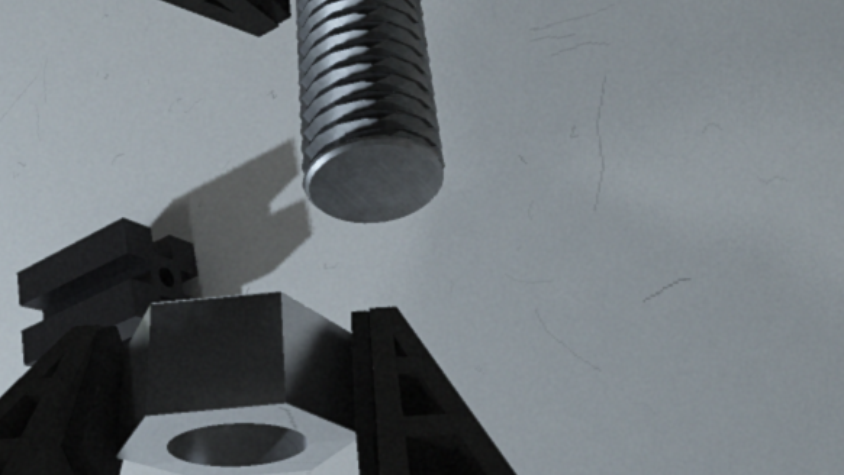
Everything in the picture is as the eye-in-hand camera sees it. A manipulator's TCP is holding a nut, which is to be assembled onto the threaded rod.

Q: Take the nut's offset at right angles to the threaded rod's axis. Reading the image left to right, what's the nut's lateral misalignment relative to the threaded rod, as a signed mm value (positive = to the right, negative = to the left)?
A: -16.9 mm
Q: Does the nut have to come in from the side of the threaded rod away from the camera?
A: Yes
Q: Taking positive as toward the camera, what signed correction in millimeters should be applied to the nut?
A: +20.0 mm
